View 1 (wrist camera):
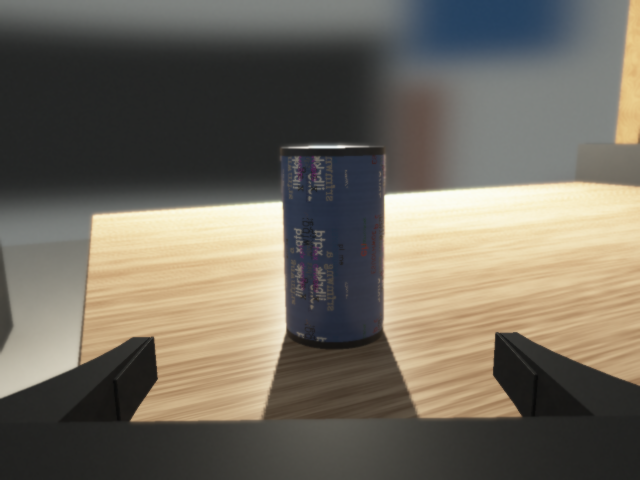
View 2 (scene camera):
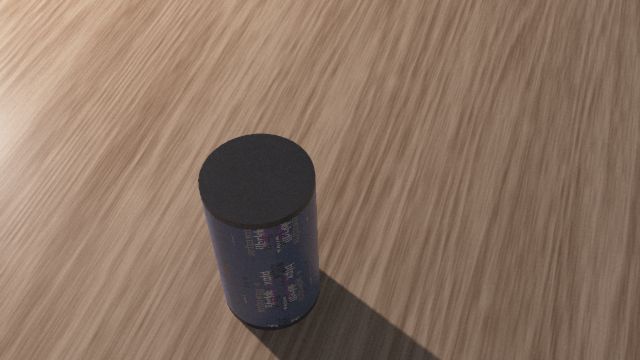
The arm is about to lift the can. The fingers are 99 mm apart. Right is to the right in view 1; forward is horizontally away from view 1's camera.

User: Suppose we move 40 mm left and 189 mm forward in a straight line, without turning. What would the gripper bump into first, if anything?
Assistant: The can
